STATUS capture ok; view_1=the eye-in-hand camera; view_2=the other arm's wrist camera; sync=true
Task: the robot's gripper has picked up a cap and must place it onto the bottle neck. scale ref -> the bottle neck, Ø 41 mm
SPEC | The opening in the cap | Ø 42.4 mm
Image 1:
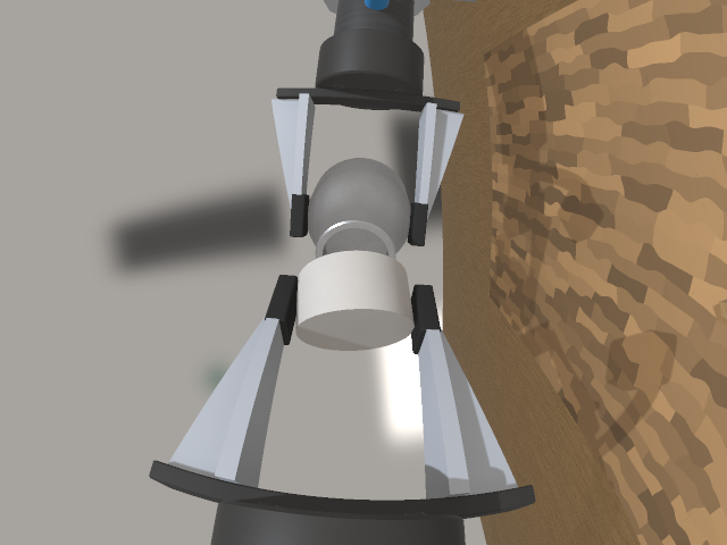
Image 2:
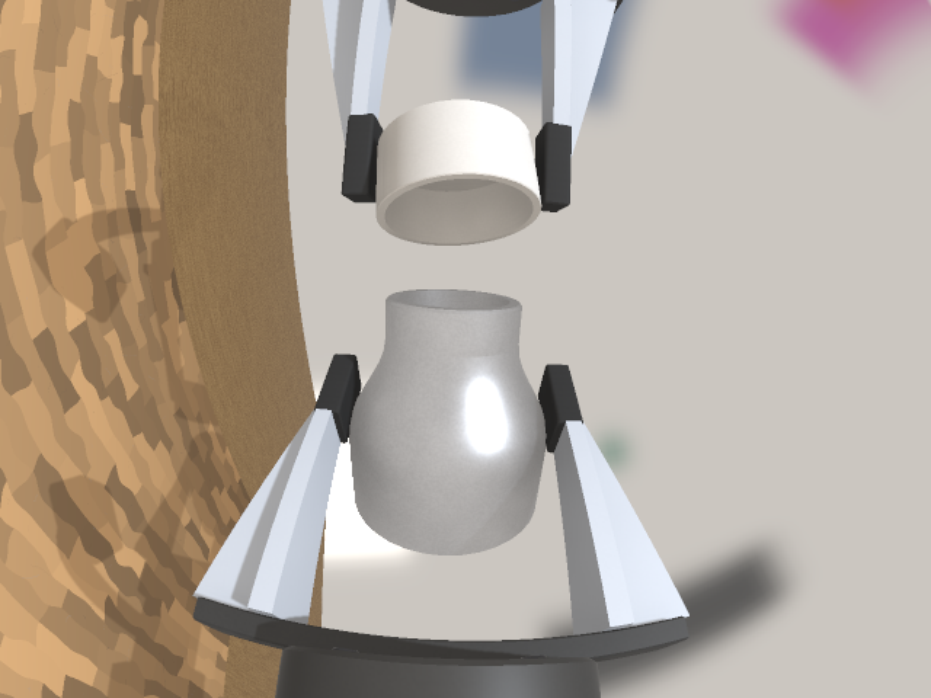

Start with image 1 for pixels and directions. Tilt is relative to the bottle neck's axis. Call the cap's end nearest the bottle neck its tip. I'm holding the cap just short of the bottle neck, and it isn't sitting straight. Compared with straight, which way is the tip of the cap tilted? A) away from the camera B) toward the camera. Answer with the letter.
B
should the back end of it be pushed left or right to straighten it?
left
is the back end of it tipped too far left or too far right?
right
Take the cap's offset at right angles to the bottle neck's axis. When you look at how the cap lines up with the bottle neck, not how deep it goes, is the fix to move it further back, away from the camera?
Yes
